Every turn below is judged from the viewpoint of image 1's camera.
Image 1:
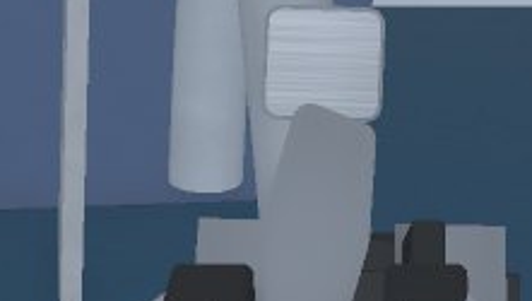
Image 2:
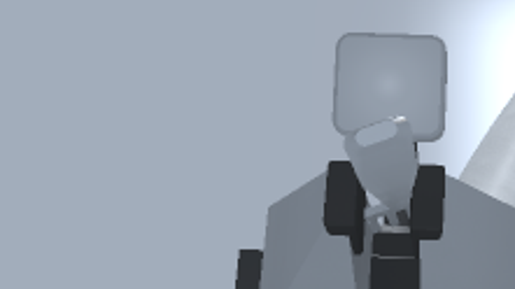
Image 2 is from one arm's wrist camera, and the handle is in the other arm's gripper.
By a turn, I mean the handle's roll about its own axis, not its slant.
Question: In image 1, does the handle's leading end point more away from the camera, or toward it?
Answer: Away
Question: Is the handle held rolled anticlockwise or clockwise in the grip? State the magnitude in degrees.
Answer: Clockwise, 22 degrees
